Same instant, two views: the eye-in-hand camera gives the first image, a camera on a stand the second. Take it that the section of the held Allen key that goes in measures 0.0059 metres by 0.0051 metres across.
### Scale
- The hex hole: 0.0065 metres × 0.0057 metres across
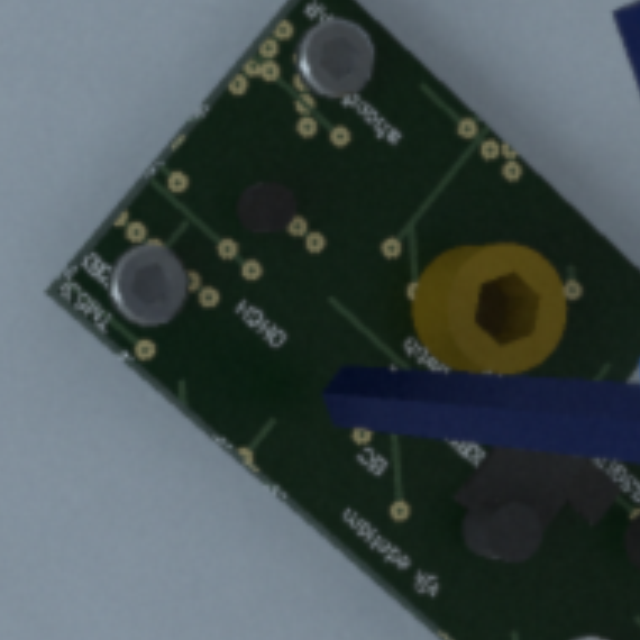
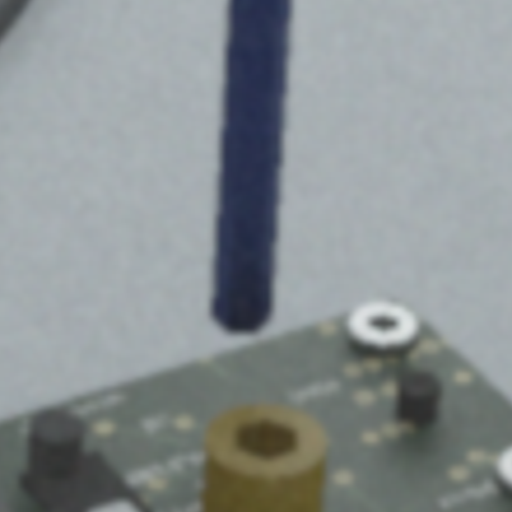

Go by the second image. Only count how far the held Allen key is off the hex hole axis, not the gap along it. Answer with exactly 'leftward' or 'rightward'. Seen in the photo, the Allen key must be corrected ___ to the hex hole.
rightward

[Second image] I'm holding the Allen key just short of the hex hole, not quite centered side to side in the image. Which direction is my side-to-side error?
Leftward.

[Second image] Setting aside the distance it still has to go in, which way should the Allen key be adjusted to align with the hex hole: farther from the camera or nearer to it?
Nearer

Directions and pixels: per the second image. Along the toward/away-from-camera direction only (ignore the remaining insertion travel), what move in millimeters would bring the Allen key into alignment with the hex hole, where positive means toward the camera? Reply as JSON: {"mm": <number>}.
{"mm": 16.1}

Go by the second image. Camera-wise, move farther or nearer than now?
Nearer
